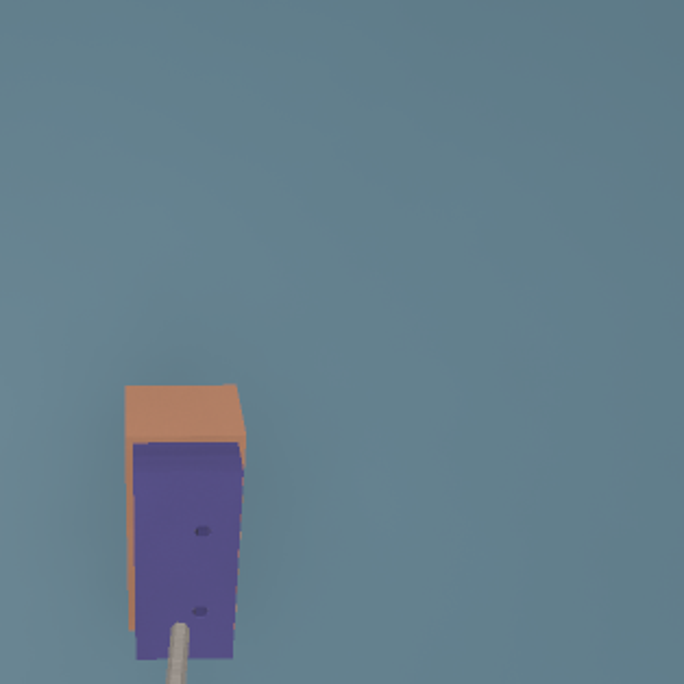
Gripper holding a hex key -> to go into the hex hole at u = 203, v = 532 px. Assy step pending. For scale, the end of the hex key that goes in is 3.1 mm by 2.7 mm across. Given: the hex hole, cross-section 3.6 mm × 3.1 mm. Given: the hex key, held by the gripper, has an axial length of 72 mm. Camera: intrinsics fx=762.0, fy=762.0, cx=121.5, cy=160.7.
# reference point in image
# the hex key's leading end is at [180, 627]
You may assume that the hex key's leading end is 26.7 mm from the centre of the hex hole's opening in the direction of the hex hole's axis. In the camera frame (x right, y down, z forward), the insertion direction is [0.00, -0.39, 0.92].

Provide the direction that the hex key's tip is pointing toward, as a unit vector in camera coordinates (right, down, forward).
[0.15, -0.39, 0.91]
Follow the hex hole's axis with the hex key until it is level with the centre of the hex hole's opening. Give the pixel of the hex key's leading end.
[171, 499]
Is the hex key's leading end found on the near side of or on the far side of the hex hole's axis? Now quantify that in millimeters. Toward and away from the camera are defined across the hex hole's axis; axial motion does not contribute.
Near side, 9.5 mm
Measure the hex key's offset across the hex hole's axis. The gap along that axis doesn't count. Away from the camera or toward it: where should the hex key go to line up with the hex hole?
Away from it
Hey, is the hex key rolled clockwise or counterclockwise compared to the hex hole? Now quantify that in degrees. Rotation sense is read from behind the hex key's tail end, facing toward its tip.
Can't tell exactly from this view: somewhere between 8 deg clockwise and 38 deg counterclockwise. I'd look again from closer, or from another side.
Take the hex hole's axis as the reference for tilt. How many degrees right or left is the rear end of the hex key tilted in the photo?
9° left.
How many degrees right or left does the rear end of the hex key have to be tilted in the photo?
9° right.
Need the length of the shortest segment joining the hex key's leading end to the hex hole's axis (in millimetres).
11.1 mm
